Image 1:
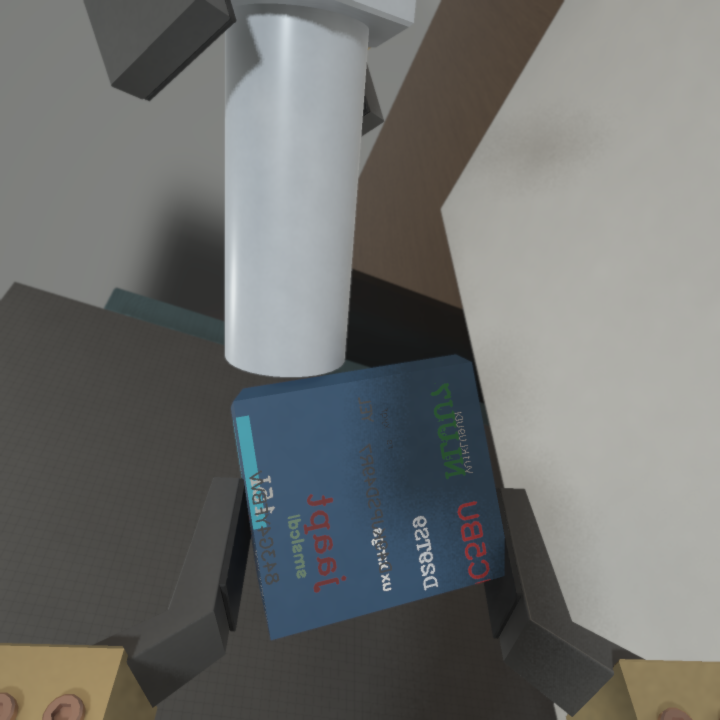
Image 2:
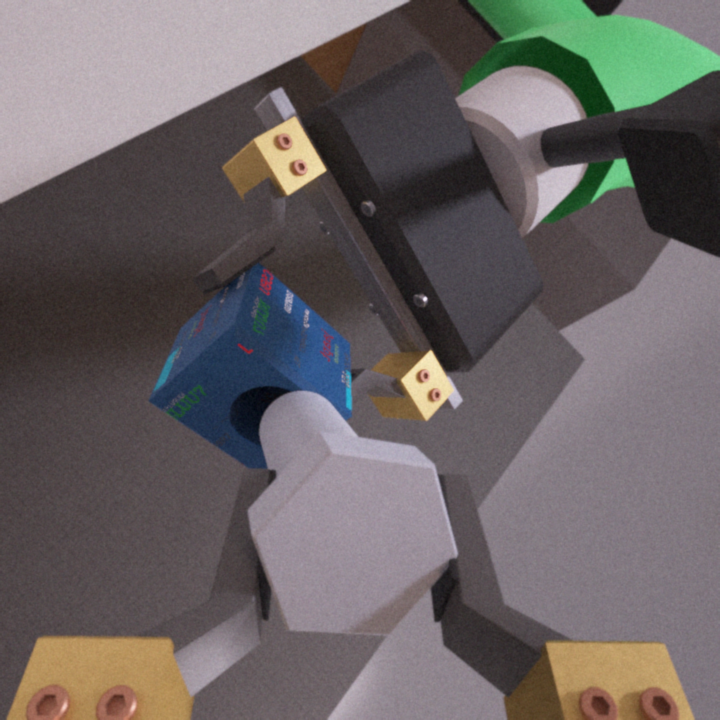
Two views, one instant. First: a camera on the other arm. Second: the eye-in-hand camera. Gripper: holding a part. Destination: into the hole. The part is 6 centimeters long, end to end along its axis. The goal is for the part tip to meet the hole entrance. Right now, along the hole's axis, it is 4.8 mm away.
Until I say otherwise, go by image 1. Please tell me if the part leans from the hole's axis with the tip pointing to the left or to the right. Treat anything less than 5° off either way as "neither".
Left
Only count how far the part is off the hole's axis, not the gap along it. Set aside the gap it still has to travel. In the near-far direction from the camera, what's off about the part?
It's too near the camera.
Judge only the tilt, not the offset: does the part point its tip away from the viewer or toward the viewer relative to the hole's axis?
Away
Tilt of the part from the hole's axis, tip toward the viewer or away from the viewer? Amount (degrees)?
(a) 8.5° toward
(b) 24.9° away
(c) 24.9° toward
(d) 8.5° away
b
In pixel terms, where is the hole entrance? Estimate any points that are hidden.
[314, 380]
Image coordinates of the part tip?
[285, 355]
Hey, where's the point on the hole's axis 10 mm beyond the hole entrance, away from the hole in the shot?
[305, 327]
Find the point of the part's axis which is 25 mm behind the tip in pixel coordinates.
[291, 206]
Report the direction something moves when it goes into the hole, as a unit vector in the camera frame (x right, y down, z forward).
[0.17, 0.98, -0.07]
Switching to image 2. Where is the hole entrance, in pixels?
[270, 418]
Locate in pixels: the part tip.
[300, 430]
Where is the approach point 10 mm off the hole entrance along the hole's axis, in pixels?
[266, 445]
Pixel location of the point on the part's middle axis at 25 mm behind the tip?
[318, 465]
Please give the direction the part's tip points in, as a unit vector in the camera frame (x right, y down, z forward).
[-0.26, -0.18, 0.95]
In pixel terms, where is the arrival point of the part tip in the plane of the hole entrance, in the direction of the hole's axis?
[301, 417]
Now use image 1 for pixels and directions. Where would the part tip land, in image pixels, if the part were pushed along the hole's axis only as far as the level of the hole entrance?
[290, 383]
